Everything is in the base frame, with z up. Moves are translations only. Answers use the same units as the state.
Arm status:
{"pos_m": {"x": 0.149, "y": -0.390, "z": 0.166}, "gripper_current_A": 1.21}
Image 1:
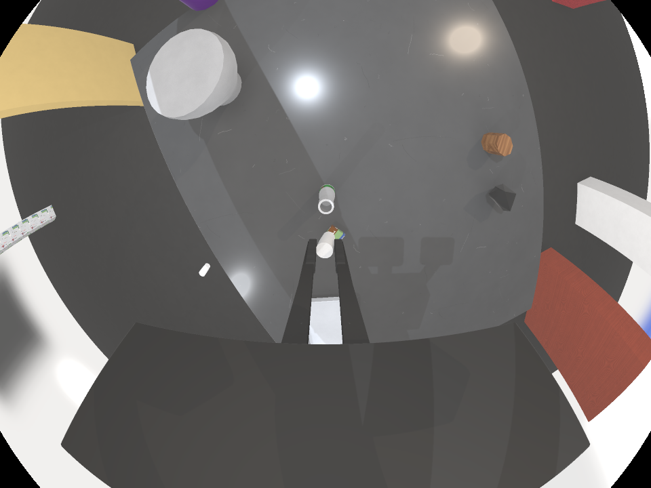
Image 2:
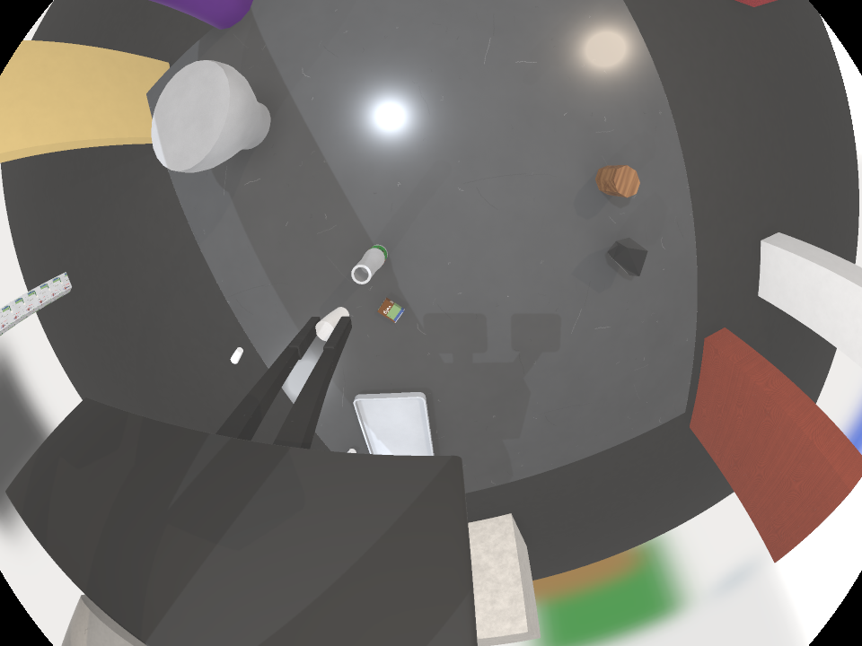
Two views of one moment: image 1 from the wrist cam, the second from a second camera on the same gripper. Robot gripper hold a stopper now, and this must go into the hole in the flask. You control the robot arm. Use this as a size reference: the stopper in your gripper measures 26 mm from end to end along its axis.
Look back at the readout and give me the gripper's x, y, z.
{"x": 0.149, "y": -0.390, "z": 0.166}
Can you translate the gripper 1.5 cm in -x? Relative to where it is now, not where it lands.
{"x": -0.015, "y": 0.000, "z": 0.000}
